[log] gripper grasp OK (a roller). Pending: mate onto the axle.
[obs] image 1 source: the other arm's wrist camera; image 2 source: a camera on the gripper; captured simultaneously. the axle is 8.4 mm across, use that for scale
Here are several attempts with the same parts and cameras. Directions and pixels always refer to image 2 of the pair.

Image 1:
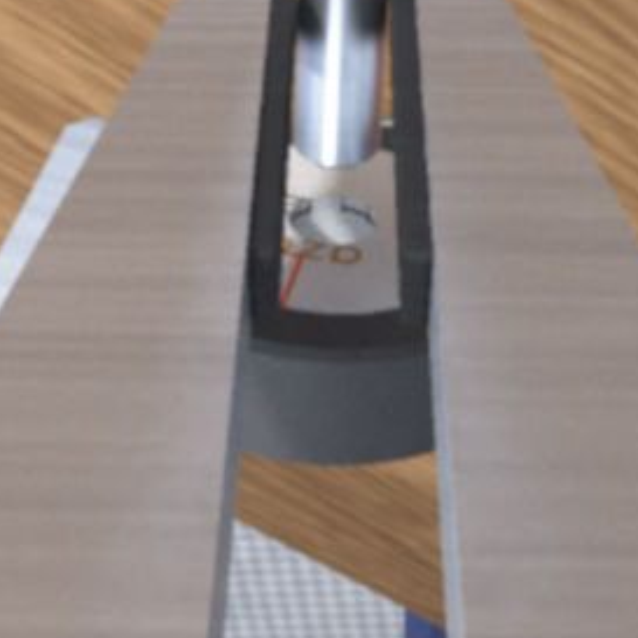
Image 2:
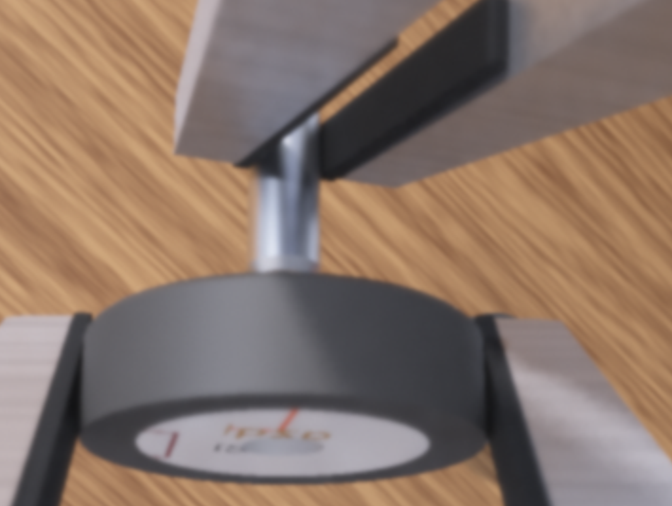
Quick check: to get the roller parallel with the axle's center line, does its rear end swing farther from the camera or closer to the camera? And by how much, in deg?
0°
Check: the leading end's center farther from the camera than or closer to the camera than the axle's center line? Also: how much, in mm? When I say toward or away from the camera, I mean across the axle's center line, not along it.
0.0 mm
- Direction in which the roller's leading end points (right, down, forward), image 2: [0.01, -0.96, 0.30]

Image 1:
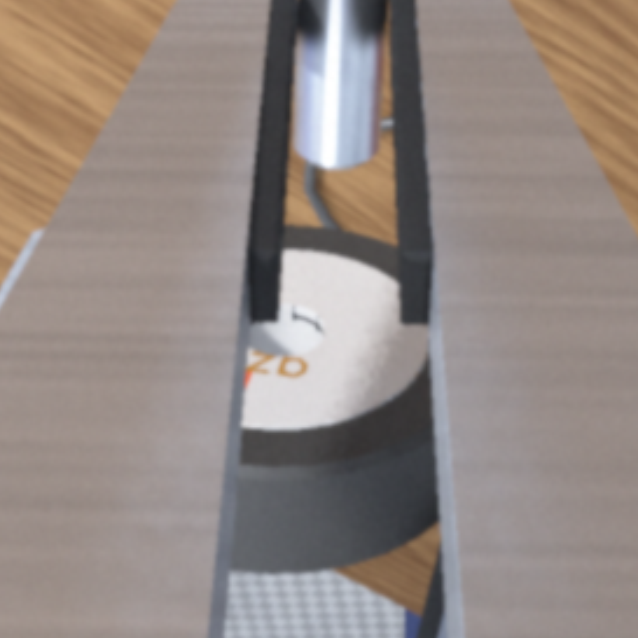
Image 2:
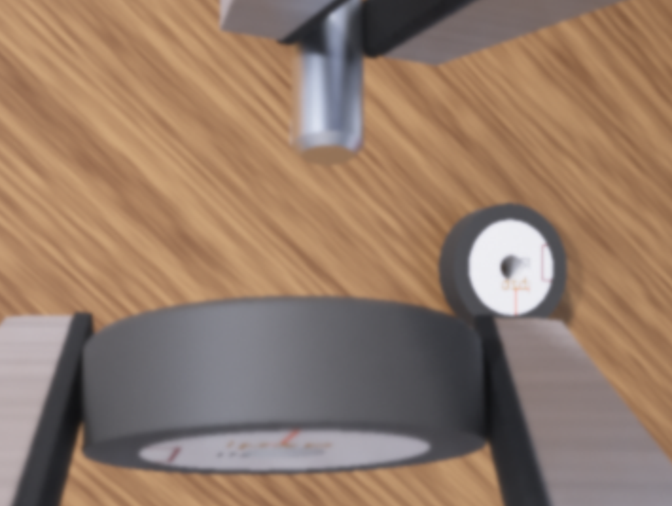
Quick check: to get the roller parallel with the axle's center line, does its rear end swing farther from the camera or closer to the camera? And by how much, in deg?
0°
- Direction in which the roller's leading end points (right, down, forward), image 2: [-0.02, -0.98, 0.21]

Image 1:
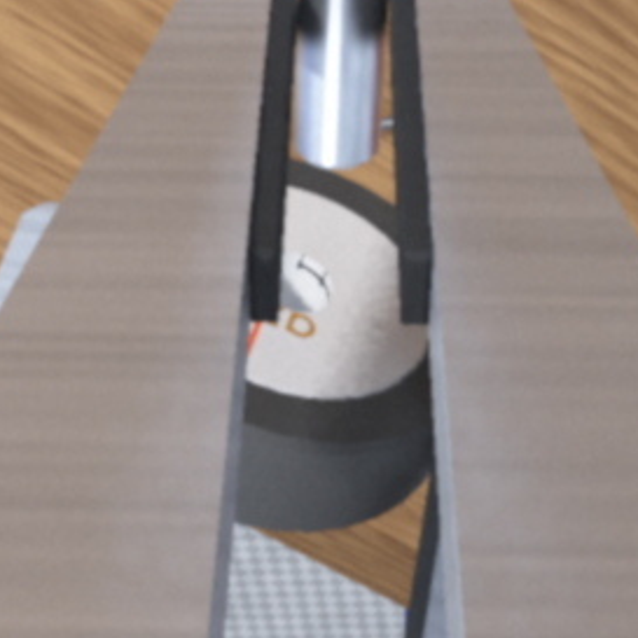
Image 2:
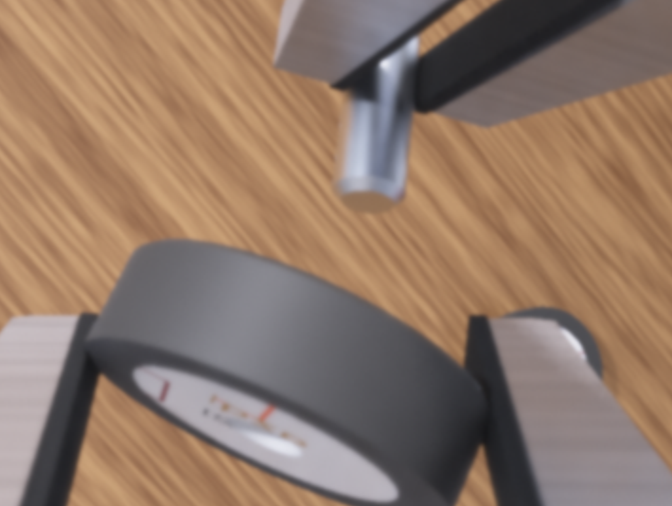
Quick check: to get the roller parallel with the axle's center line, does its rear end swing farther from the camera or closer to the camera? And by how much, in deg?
1° closer
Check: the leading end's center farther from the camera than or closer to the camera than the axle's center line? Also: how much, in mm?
1.3 mm farther
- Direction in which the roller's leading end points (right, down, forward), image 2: [0.42, -0.87, 0.25]

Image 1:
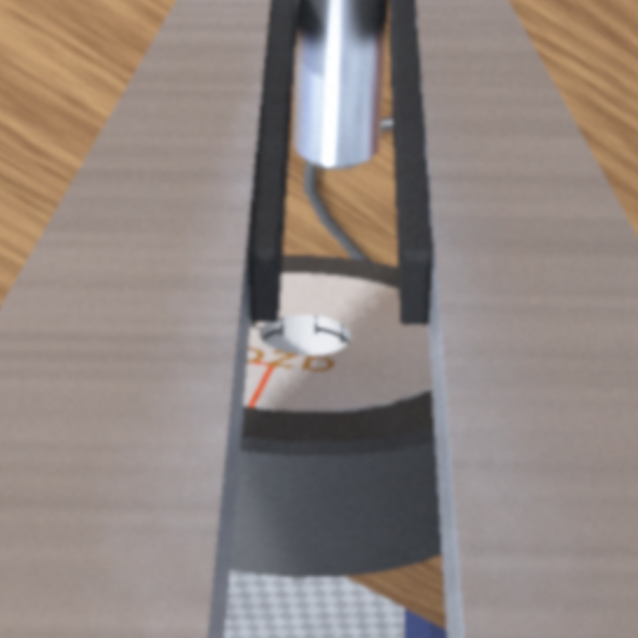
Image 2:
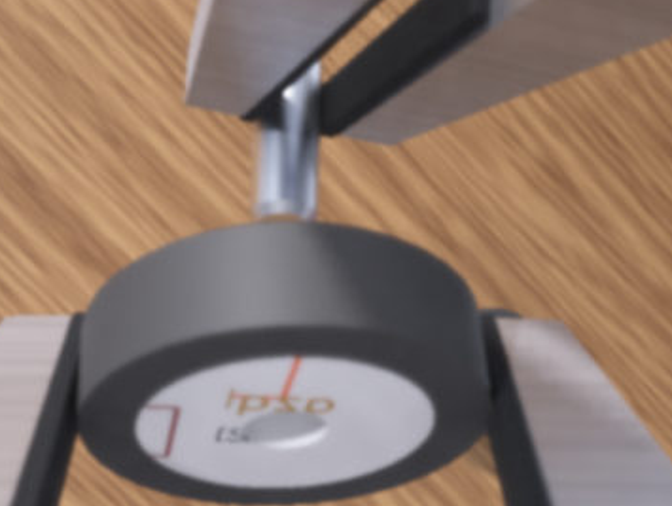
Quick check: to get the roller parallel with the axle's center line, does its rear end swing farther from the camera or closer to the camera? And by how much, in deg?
11° farther
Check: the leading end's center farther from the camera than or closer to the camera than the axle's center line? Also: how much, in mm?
7.0 mm closer
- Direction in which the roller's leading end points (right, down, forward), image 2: [-0.04, -0.87, 0.48]

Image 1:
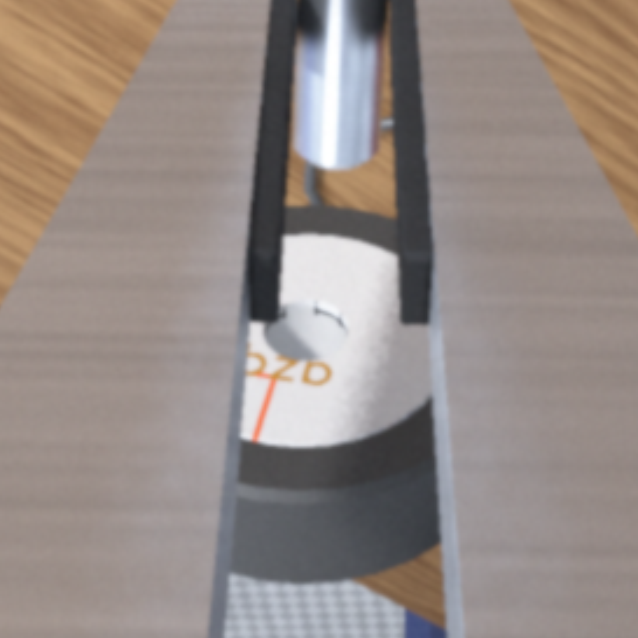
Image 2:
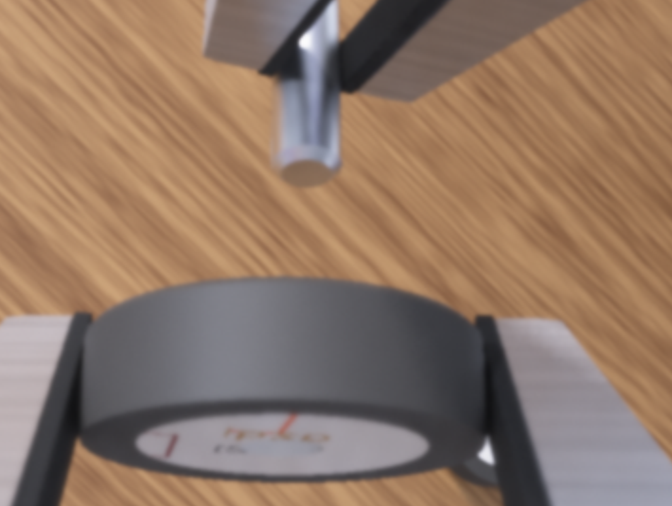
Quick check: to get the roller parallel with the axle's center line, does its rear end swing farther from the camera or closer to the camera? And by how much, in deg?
7° closer
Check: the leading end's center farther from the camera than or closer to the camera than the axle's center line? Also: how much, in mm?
0.3 mm farther
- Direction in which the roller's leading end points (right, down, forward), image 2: [0.01, -0.96, 0.28]

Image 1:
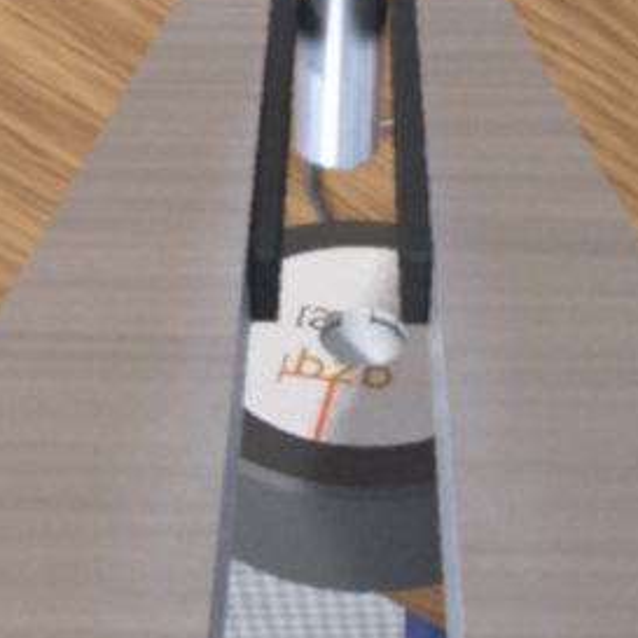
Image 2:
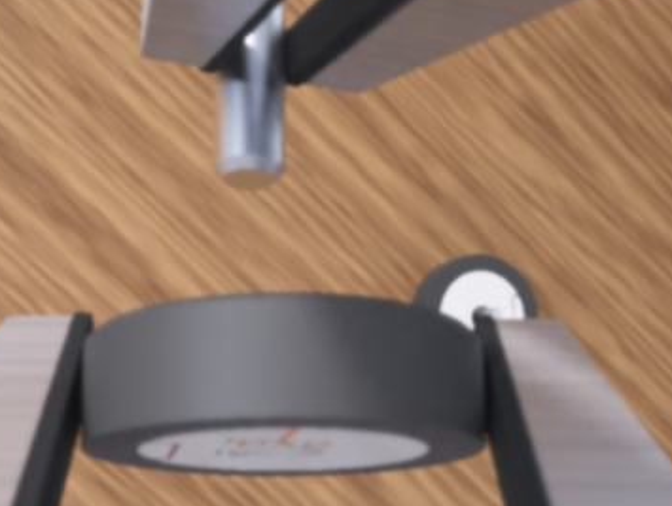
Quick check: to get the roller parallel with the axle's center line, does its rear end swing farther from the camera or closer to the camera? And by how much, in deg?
3° closer
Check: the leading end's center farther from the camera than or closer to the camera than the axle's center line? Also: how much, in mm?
0.4 mm closer
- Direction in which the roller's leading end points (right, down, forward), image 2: [0.00, -0.98, 0.22]
